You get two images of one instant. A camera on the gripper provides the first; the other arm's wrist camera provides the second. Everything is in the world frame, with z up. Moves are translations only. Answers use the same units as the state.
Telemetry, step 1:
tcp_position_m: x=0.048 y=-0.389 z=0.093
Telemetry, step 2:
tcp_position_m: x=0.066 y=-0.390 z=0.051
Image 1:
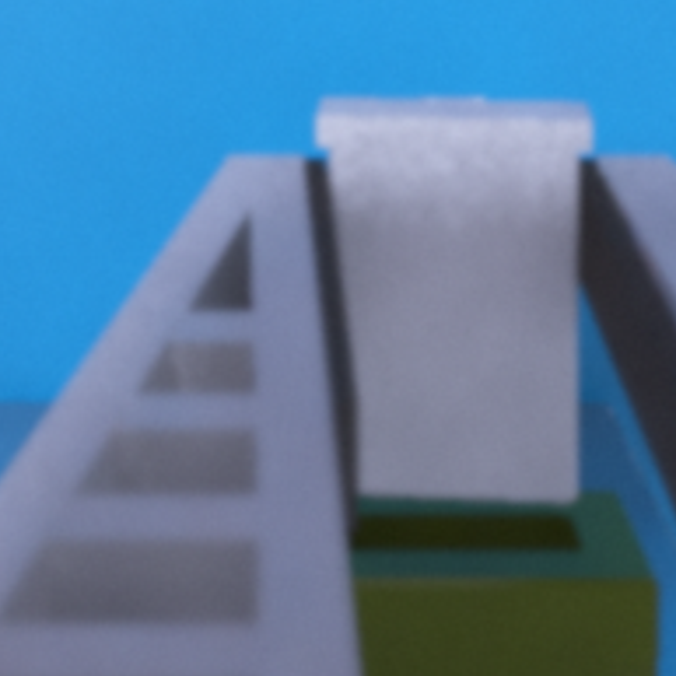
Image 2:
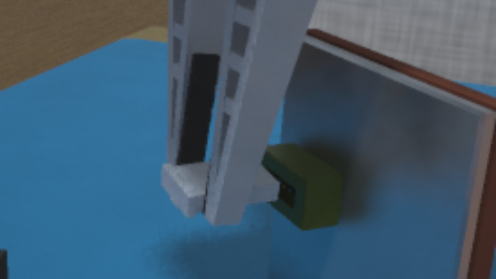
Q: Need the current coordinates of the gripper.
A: x=0.066 y=-0.390 z=0.051
